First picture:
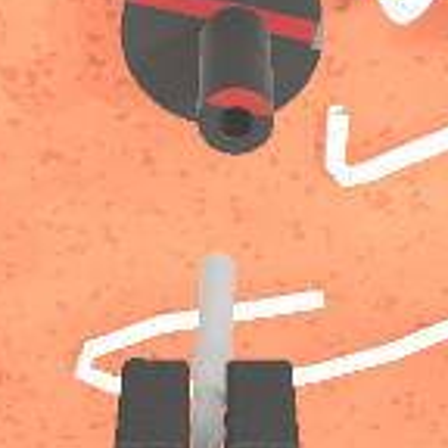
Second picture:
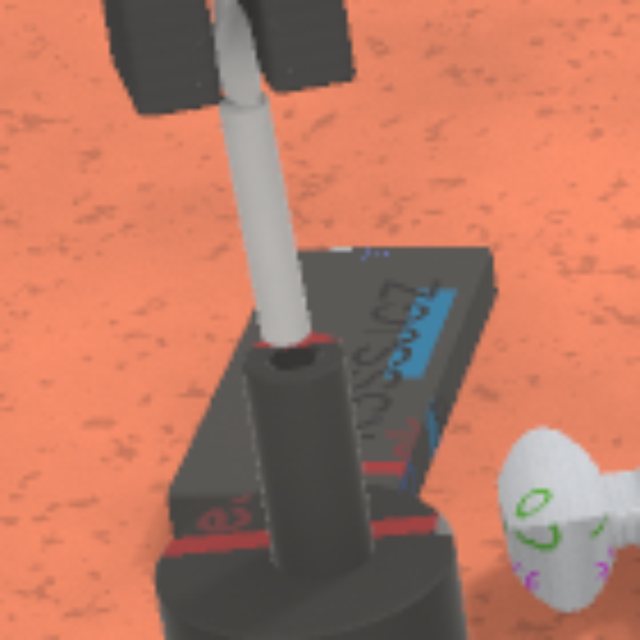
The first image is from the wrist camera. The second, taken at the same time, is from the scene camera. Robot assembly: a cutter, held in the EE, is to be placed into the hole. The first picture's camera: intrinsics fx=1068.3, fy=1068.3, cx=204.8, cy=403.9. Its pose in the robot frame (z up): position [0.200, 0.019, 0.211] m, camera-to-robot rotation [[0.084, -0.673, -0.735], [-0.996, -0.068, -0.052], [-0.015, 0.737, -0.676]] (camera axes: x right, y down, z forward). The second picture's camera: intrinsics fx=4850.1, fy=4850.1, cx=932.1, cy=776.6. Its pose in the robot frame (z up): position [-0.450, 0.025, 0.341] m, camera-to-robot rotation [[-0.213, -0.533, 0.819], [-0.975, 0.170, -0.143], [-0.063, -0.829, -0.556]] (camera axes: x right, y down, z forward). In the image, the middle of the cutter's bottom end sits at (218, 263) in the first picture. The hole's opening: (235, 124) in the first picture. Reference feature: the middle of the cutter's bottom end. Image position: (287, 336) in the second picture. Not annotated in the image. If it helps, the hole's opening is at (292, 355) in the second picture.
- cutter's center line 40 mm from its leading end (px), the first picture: (208, 436)
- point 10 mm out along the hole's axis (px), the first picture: (236, 157)
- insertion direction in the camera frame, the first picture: [0.02, -0.74, 0.68]
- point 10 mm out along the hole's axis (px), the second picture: (282, 285)
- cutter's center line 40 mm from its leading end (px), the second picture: (231, 40)
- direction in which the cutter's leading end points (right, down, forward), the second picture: [0.08, 0.81, 0.58]
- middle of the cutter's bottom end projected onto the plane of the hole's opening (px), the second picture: (302, 433)
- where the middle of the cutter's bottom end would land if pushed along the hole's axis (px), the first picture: (219, 217)
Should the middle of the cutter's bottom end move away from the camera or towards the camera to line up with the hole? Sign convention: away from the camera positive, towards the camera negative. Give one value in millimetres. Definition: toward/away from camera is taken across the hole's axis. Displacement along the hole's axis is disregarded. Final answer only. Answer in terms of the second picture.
20
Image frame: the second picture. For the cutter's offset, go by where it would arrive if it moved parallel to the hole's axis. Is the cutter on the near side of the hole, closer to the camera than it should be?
Yes
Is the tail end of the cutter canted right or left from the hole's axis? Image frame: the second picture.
left
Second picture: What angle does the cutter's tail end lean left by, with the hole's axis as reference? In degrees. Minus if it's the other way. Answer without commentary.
1.5
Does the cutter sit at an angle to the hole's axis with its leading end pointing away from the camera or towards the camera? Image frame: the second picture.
away
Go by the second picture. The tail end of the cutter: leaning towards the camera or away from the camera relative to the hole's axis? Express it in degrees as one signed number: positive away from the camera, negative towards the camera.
-1.7
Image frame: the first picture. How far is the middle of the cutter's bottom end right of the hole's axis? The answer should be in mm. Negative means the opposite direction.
-3
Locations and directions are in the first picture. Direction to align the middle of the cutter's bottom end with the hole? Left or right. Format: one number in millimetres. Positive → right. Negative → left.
3
